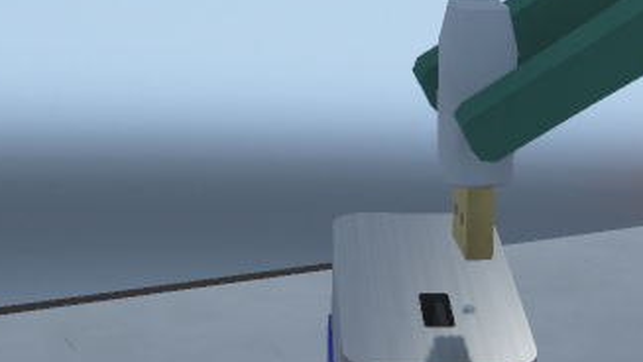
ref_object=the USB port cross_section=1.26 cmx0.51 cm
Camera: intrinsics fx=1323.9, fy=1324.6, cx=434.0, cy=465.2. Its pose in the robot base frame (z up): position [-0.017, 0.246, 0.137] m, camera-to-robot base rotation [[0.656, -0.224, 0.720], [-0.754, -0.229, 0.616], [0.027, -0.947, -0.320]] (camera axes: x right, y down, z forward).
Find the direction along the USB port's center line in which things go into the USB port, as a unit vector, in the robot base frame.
[0.17, 0.18, -0.97]

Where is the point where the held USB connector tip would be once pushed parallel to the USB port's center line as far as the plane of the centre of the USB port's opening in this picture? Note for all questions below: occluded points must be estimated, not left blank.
(467, 309)

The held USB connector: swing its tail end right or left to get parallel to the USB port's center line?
Right

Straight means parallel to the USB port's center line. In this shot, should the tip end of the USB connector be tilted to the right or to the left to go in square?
It should be tilted to the left.

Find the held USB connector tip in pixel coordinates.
(472, 248)

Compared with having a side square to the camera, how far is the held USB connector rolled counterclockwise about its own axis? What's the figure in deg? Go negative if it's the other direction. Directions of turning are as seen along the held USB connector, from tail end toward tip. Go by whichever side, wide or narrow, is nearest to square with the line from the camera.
11

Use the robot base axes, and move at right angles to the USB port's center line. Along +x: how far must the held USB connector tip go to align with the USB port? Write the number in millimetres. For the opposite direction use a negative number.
-4

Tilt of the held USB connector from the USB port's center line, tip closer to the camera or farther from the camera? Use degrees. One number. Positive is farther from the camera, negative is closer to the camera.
-4

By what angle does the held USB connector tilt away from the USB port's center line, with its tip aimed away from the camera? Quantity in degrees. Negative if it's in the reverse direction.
-4

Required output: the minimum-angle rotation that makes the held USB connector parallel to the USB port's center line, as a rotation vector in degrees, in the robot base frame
[4, -1, 0]

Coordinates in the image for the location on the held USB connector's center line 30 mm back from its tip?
(477, 57)

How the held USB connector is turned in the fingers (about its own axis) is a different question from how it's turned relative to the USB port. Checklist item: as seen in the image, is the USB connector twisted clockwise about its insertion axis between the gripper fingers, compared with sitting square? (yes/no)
Yes

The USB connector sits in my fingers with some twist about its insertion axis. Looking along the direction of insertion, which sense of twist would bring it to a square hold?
Counterclockwise

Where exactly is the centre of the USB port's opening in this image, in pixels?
(436, 309)

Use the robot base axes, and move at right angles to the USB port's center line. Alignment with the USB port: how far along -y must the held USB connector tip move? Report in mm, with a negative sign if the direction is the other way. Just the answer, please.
-4

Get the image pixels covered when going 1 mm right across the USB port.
6.0
